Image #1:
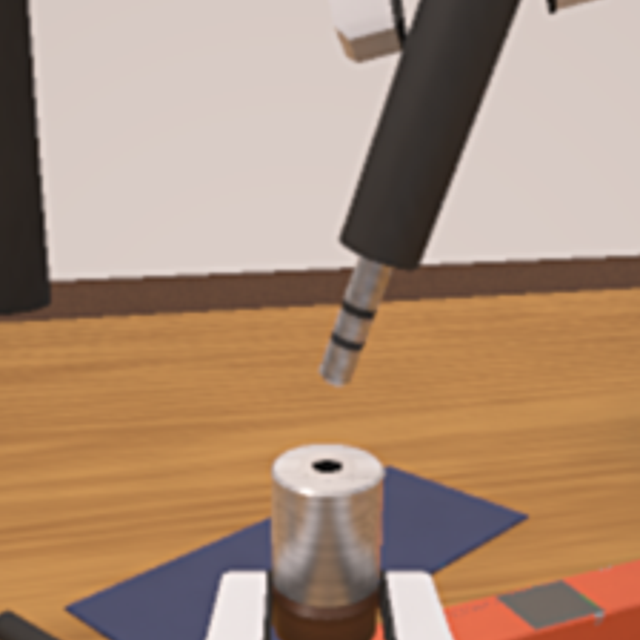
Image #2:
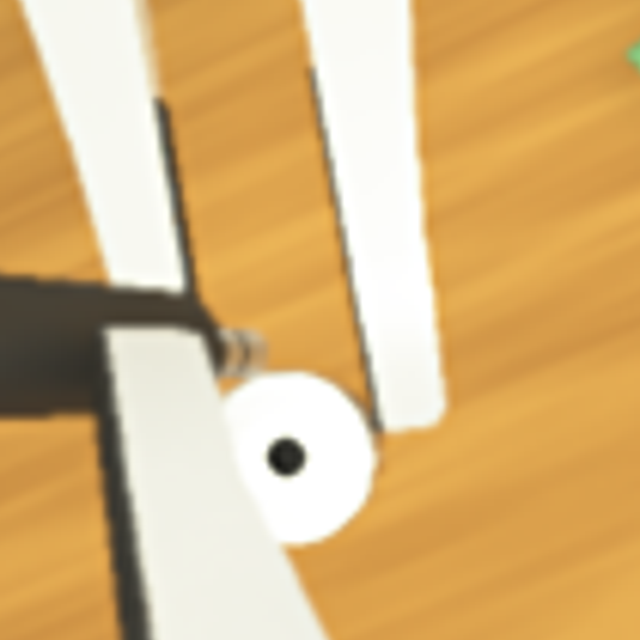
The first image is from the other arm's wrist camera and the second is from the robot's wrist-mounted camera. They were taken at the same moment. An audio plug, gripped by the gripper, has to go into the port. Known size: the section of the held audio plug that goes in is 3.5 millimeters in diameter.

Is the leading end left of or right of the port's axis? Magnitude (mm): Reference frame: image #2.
1.3 mm left
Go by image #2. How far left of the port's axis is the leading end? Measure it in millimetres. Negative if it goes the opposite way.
1.3
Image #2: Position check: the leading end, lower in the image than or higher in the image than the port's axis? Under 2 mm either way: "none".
Higher
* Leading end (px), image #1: (333, 380)
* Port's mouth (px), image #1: (327, 466)
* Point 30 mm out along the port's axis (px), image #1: (330, 206)
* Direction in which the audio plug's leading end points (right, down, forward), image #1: [-0.30, 0.85, 0.43]
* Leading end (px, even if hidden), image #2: (249, 353)
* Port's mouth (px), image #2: (286, 457)
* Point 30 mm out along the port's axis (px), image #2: (250, 470)
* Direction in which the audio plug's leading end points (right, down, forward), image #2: [0.54, 0.15, 0.83]
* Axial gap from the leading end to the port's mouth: 13.7 mm
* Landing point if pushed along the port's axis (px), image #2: (266, 357)
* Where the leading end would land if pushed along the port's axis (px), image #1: (331, 498)
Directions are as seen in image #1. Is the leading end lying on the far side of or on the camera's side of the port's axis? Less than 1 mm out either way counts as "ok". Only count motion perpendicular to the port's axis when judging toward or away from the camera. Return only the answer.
Camera's side
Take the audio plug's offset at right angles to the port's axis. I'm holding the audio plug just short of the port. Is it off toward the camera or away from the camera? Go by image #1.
It's off toward the camera.
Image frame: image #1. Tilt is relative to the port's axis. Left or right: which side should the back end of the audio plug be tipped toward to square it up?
Left
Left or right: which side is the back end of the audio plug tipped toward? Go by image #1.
Right
